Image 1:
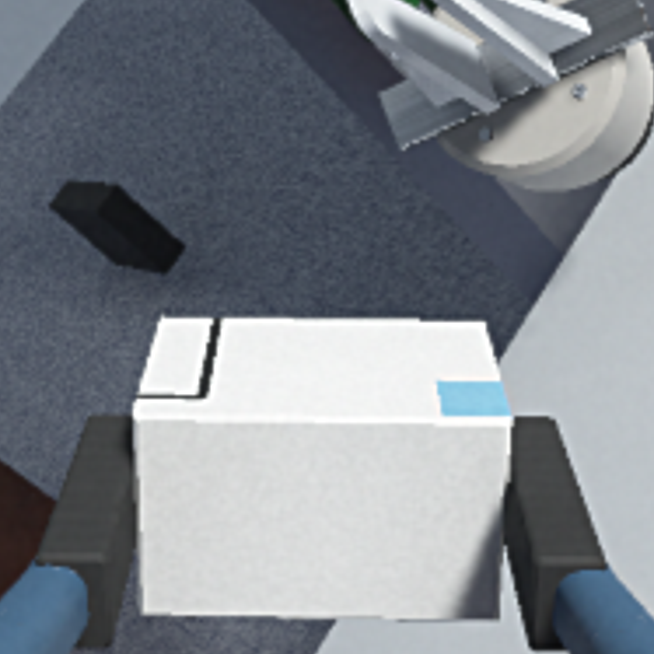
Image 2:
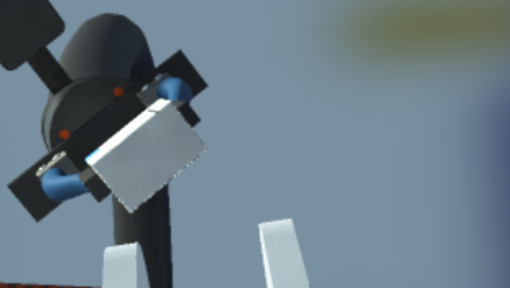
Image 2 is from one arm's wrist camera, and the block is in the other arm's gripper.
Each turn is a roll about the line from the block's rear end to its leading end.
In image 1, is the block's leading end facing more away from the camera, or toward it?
away
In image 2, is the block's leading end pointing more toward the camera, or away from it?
toward
